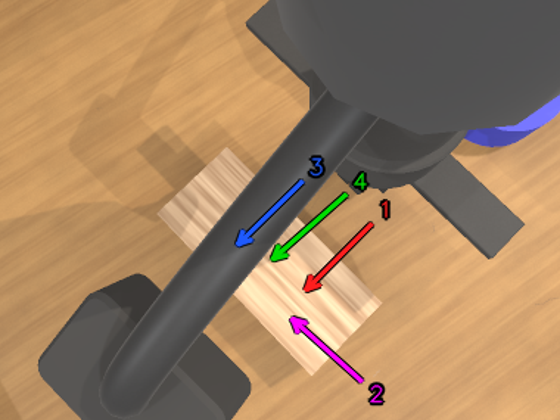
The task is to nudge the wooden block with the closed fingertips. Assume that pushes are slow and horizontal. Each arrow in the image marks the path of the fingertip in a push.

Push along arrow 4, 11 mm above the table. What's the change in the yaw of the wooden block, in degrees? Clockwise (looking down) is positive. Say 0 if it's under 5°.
0
